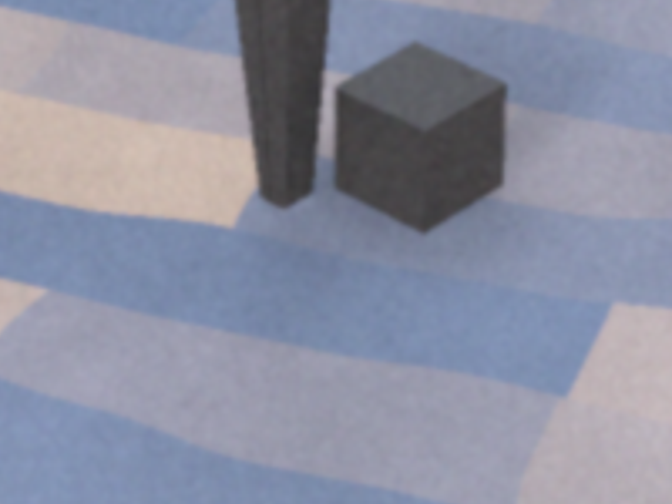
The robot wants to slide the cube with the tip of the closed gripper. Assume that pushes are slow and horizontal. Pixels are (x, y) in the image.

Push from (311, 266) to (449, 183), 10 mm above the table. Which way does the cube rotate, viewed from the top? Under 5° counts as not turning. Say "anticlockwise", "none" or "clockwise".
anticlockwise
